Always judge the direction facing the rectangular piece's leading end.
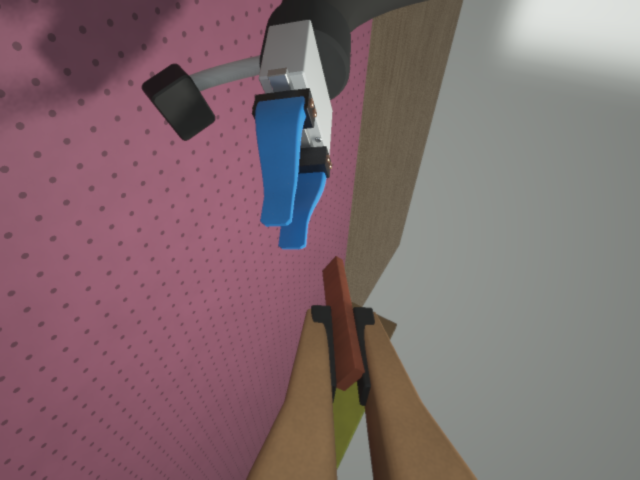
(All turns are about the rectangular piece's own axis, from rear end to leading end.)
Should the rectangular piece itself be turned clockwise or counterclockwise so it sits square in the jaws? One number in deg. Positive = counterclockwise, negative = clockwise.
-32
